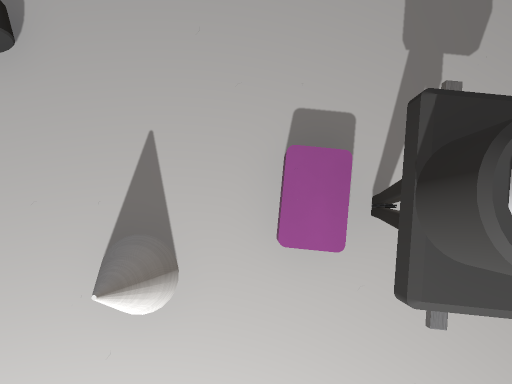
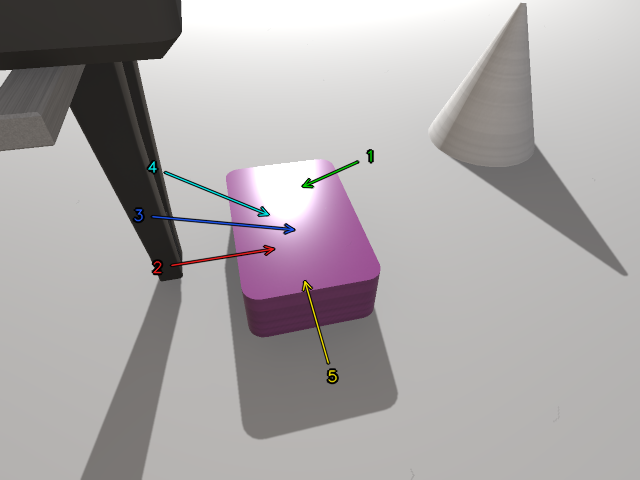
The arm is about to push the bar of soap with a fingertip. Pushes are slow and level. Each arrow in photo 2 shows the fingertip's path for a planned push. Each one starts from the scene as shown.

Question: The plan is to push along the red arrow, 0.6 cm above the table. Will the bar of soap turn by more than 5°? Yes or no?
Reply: No

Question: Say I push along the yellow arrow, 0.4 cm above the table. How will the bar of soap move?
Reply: It slides along with almost no turn.
